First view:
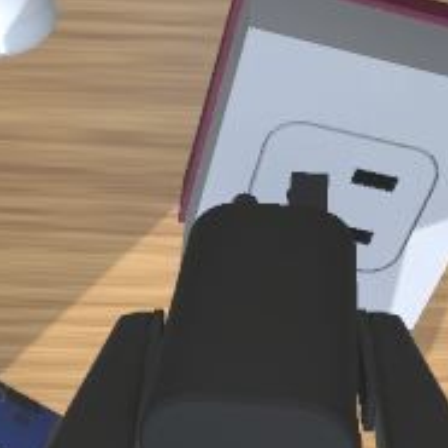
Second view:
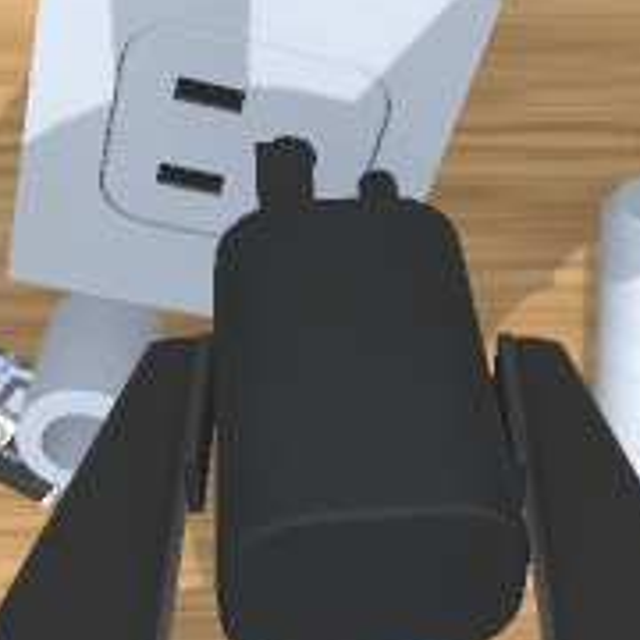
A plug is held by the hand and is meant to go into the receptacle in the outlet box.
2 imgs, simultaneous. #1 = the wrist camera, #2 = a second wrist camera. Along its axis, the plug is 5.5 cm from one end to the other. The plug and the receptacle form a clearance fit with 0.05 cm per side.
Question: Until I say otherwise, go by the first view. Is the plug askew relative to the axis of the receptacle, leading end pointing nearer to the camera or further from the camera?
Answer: further
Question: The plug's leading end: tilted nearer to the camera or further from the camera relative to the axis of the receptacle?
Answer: further
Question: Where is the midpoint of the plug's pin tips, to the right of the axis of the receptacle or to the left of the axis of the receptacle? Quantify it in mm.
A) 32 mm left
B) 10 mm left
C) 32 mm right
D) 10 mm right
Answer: B
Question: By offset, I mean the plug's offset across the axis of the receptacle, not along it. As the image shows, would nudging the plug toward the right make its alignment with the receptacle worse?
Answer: No
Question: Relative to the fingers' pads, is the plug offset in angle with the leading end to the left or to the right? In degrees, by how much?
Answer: 5.1 degrees right
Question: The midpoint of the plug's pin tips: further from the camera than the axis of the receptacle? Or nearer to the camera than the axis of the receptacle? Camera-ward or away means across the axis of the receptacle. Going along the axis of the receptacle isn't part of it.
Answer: nearer
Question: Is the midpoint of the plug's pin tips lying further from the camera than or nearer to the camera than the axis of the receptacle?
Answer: nearer
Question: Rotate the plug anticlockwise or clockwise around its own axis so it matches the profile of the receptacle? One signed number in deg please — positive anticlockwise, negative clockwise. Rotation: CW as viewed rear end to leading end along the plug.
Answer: -15.1
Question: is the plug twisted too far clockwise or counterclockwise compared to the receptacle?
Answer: counterclockwise
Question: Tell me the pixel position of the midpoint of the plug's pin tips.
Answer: (279, 204)
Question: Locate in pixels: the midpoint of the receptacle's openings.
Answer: (335, 202)
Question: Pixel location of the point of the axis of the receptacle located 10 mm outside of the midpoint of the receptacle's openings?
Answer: (340, 237)
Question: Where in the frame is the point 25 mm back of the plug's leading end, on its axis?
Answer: (267, 300)
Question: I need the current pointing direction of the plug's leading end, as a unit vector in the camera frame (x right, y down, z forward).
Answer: [0.09, -0.60, 0.80]
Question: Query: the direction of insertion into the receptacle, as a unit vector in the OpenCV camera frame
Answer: [0.00, -0.63, 0.78]
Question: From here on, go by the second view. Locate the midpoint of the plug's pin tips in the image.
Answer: (327, 185)
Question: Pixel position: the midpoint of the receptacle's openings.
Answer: (241, 147)
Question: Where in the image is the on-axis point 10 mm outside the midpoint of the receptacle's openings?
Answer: (235, 199)
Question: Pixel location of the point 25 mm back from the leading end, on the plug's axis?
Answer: (344, 338)
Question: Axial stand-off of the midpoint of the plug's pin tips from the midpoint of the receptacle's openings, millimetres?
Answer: 4 mm
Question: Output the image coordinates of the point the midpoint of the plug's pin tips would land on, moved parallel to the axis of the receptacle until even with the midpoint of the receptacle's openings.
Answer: (328, 164)
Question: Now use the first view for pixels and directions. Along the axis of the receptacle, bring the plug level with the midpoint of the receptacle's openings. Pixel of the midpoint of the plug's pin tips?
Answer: (278, 190)
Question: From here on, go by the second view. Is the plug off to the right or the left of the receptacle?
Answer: It's off to the right.
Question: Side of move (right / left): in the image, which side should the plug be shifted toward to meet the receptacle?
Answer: Left
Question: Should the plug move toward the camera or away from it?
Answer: toward
